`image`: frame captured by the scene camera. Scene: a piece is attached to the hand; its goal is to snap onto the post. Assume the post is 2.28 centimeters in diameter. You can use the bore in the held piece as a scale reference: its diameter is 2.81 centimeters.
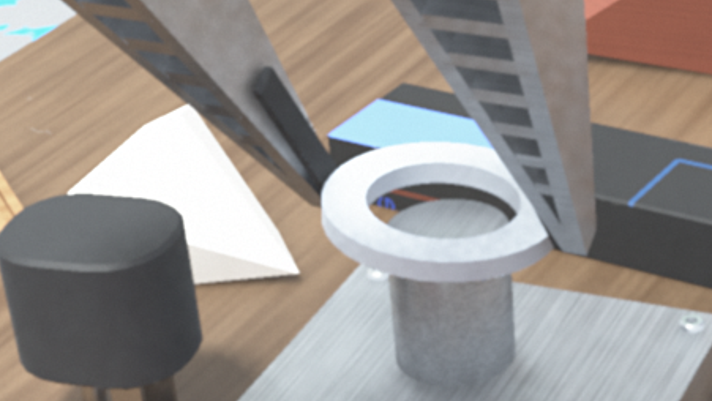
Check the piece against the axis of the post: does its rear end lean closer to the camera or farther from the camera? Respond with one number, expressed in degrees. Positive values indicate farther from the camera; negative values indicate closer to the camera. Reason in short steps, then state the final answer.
If it were straight, the piece would be seen about 62° from end-on
It's seen about 60° from end-on
Its rear end leans 62 - 60 = 2° closer to the camera, so its bottom points farther from the camera
Answer: -2
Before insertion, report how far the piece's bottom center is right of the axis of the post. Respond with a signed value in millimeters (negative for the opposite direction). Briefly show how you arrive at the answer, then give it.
Bottom at [442, 220], post at [446, 228]
Gap along the axis ≈ 2.4 mm
Pushed straight on, it lands at [443, 231]
Its miss has a component of 3.8 px left
Scale that way ≈ 5.51 px/mm
Offset = 3.8 / 5.51 = 0.7 mm
Answer: -0.7
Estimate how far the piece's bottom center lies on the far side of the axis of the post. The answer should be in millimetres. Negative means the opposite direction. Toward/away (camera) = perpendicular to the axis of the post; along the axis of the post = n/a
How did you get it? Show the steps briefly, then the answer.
Bottom at [442, 220], post at [446, 228]
Gap along the axis ≈ 2.4 mm
Pushed straight on, it lands at [443, 231]
Its miss has a component of 2.6 px closer to the camera
Scale that way ≈ 2.65 px/mm
Offset = 2.6 / 2.65 = 1.0 mm
Answer: -1.0
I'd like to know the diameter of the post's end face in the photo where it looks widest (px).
125 px
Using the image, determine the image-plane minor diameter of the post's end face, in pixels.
60 px
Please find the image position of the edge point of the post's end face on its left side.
[384, 233]
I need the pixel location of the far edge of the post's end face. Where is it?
[444, 199]
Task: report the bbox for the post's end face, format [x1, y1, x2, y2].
[384, 199, 509, 259]
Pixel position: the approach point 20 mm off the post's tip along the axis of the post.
[439, 128]
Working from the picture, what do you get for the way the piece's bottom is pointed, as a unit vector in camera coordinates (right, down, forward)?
[-0.04, 0.81, 0.58]
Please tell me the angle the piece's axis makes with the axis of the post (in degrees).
6°
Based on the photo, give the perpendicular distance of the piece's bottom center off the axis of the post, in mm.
1.2 mm
